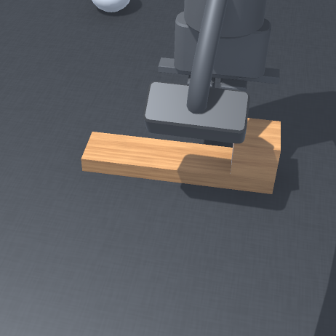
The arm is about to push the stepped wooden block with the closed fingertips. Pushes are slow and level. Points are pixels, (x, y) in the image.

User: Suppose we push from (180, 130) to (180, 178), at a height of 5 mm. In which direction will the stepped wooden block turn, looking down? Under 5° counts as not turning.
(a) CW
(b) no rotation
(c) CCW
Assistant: c

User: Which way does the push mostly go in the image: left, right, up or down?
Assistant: down
